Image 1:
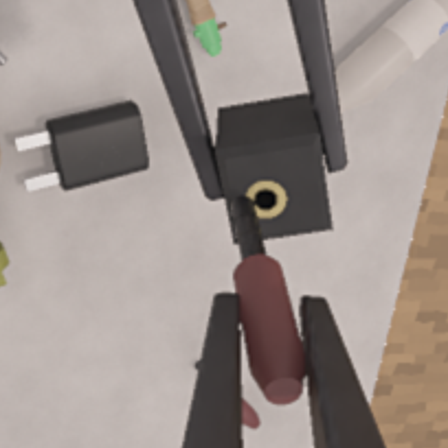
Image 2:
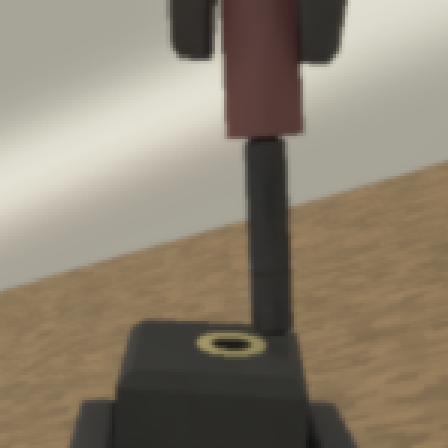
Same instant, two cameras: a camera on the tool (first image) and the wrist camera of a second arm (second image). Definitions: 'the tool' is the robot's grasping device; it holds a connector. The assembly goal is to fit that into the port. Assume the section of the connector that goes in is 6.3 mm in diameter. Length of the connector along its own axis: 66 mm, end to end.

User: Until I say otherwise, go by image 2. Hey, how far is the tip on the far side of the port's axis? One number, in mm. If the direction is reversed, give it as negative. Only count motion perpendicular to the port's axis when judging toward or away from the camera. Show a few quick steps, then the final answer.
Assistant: Image 2: tip at (272, 334), port at (231, 344)
Image 1: tip at (242, 203), port at (265, 199)
Let g be the gap along the axis, d the offset away from image 2's camera, and s the offset to the right in image 2
s ≈ 6.2 mm
In image 2 it looks 1.8 mm out along the axis: 0.95 g + 0.33 d - 0.01 s = 1.8
In image 1 it looks 0.5 mm out along the axis: 0.41 g + 0.91 d + 0.04 s = 0.5
Solving: g = 2.2 mm, d = -0.7 mm
=> -0.7
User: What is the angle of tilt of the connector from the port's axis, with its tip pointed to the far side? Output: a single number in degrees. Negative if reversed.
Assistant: -10
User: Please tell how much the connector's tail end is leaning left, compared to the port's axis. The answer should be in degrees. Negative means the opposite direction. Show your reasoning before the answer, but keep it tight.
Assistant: Tip at (272, 334)
30 mm back along its center line: (264, 136)
If it were straight, that would be at (283, 138)
The difference has a component of 18.7 px left
At about 6.84 px/mm, that's 18.7 / 6.84 = 2.7 mm
Its tail end leans asin(2.7 / 30) = 5° that way, so its tip points right
=> 5
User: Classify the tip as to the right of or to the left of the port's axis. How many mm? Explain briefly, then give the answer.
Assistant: Tip at (272, 334), port at (231, 344)
Gap along the axis ≈ 2.2 mm
Pushed straight in, it lands at (271, 348)
Its miss has a component of 40.8 px right
Scale that way ≈ 6.56 px/mm
Offset = 40.8 / 6.56 = 6.2 mm
=> Right, 6.2 mm
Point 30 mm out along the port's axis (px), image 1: (270, 253)
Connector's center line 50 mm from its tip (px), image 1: (271, 334)
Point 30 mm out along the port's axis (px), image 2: (240, 151)
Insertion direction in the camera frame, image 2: [-0.01, 0.96, 0.27]
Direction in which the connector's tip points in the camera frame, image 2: [0.05, 0.99, 0.09]
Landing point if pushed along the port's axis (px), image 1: (242, 200)
